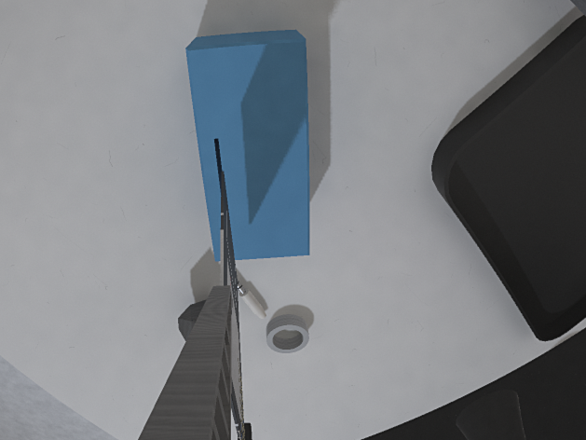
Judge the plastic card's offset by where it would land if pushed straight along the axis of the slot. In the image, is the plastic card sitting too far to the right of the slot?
Yes
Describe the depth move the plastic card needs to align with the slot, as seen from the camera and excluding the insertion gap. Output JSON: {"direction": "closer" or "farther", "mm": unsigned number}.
{"direction": "closer", "mm": 4}
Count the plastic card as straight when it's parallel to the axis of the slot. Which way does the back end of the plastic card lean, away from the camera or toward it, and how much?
Away from the camera, 2 degrees.
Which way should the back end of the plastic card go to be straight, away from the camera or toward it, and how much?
Toward the camera, 2 degrees.
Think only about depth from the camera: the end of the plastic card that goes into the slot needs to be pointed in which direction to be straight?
Away from the camera
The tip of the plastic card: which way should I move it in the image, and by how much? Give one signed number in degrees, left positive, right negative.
-3°
